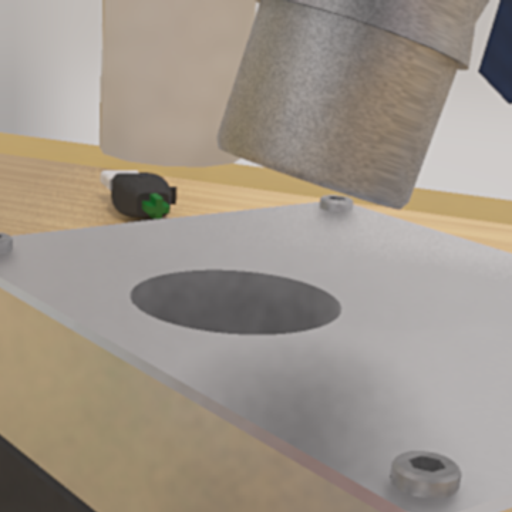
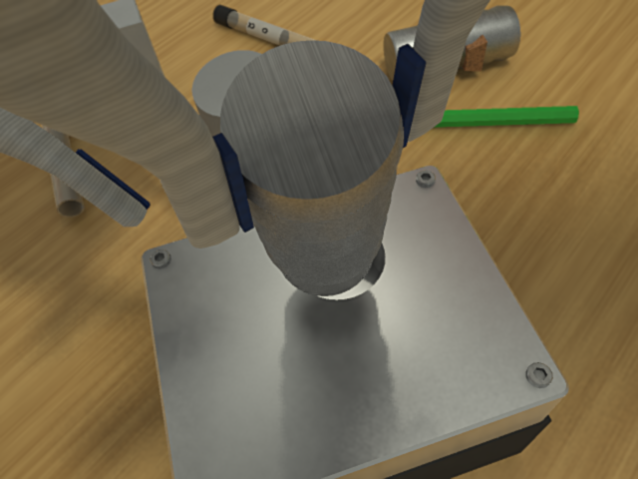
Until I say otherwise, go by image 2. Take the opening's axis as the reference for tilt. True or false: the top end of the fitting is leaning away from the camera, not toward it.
False
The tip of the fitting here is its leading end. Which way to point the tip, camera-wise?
Toward the camera.
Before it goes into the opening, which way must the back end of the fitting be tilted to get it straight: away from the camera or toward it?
The back end must be tilted 16.5° away from the camera.
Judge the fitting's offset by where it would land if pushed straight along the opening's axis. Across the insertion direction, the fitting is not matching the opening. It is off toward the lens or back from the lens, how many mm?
Toward the lens, 6.6 mm.
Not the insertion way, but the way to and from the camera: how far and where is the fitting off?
6.6 mm too close to the camera
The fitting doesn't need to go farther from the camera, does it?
Yes, it does.
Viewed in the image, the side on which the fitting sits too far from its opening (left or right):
Left
